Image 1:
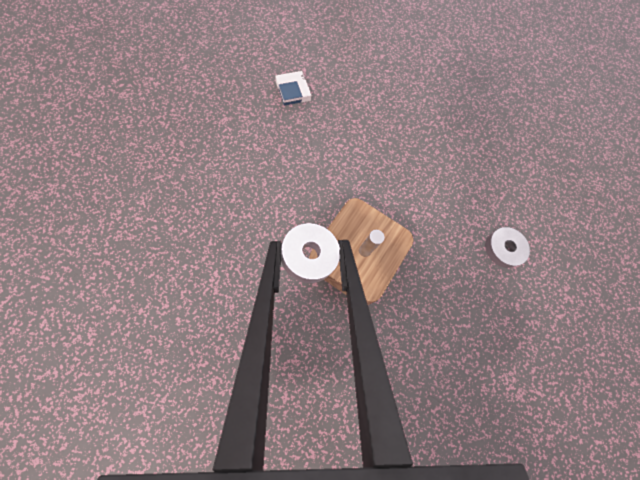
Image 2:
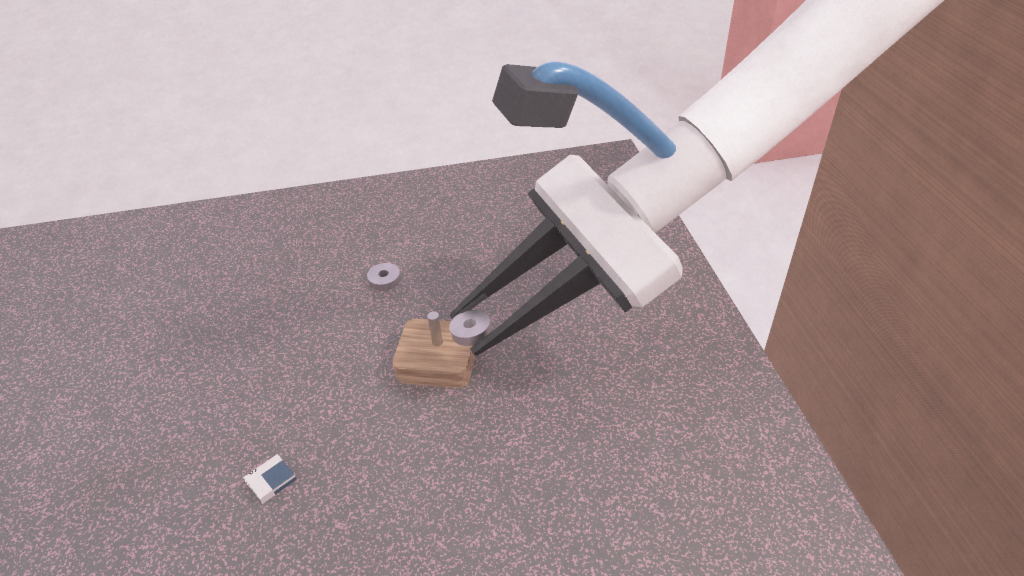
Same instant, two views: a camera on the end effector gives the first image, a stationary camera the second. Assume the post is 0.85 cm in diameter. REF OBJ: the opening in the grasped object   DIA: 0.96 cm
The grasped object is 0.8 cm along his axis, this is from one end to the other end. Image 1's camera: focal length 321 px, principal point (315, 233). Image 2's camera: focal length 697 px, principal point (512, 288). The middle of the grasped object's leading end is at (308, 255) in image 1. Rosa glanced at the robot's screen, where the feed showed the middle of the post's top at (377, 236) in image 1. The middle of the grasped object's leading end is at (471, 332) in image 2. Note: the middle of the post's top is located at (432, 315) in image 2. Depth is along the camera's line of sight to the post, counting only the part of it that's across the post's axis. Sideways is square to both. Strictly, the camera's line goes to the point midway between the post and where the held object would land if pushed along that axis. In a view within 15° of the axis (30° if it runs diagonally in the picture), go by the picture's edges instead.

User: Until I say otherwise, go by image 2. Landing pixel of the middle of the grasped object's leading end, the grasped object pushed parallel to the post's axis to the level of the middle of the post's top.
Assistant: (473, 342)

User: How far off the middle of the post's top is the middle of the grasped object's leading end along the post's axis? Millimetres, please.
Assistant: 11.3 mm

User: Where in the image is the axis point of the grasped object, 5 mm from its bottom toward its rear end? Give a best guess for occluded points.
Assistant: (470, 326)

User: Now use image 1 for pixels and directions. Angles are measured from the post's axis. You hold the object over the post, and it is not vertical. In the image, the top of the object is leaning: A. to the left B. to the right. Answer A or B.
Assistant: B

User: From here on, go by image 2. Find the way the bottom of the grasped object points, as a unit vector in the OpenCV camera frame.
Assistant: [0.17, 0.78, 0.60]

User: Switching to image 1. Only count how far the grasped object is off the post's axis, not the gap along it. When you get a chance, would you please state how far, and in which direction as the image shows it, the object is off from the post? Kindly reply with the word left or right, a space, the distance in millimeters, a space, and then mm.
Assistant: left 26.6 mm

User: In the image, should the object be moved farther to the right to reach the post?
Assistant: Yes

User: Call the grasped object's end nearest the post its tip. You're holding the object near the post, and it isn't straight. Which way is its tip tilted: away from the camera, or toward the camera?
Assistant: toward

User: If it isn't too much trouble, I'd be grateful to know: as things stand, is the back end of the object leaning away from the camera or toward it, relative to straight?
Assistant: Away

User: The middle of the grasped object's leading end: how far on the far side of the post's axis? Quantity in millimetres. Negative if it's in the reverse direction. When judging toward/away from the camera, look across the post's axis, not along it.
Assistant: -34.2

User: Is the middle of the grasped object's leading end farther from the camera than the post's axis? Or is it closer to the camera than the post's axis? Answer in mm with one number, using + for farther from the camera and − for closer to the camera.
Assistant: -34.2

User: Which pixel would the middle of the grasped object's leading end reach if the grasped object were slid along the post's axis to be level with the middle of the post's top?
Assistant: (306, 261)
